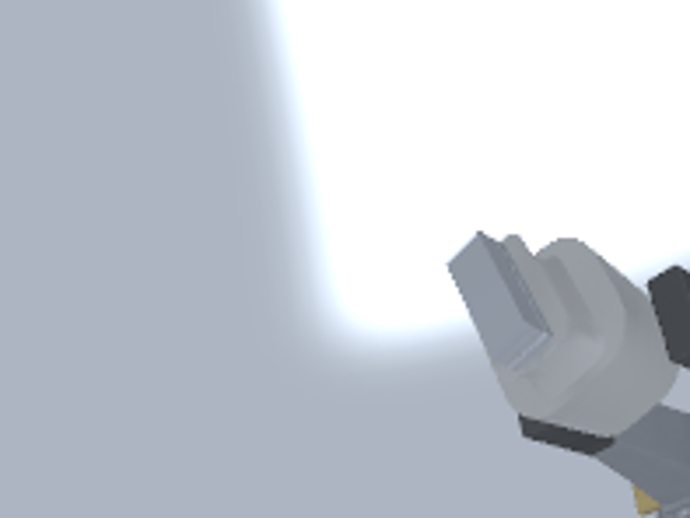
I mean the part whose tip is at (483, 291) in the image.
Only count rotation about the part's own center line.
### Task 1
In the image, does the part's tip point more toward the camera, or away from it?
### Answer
Toward

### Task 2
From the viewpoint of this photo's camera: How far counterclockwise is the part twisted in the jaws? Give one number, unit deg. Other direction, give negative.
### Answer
14.3
